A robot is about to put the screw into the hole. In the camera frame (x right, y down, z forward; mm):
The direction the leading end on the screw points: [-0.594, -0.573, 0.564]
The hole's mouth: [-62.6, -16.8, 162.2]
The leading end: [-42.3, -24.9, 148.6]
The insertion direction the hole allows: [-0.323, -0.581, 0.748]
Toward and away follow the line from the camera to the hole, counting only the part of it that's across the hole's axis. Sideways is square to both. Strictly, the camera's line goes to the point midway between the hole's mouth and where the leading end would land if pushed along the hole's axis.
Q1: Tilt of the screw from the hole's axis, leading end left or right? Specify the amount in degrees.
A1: 18 degrees left

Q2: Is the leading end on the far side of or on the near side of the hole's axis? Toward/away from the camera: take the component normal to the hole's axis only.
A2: Near side

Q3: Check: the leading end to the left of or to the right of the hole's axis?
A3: Right

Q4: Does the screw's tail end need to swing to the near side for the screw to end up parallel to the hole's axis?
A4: Yes
